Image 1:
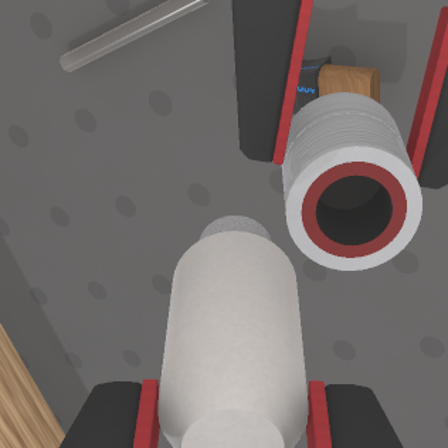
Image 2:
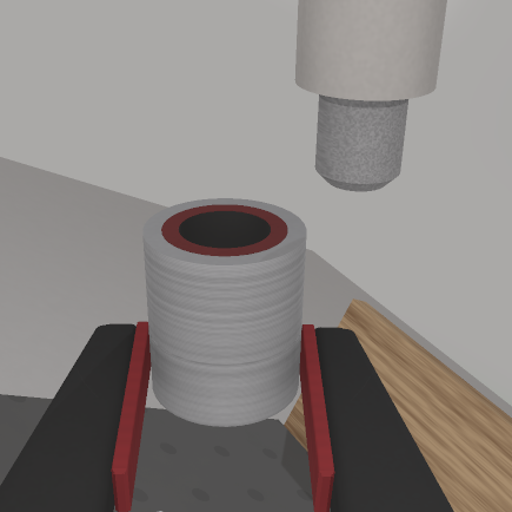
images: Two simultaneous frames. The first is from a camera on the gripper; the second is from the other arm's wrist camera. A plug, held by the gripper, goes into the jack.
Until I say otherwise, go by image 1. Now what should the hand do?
Shift the plug 20.1 mm right and 1.2 mm closer to the camera. Then guide it straight in.
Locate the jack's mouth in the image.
[354, 211]
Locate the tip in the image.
[235, 243]
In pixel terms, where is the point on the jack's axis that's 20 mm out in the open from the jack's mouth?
[367, 270]
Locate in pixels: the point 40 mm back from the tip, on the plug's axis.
[233, 388]
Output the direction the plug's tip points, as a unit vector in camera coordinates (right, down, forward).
[-0.01, -0.57, 0.82]
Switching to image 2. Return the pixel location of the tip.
[356, 180]
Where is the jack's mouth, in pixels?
[224, 228]
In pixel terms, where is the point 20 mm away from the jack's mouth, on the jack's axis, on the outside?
[224, 83]
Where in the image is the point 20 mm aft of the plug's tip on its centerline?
[368, 36]
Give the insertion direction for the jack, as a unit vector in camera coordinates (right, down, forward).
[-0.01, 0.86, 0.50]
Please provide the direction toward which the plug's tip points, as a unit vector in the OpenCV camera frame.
[-0.01, 0.86, 0.50]
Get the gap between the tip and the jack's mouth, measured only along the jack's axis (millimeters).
4.6 mm
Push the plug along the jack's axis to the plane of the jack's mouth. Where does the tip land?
[354, 210]
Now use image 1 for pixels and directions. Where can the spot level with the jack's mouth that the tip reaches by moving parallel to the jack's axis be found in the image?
[235, 231]
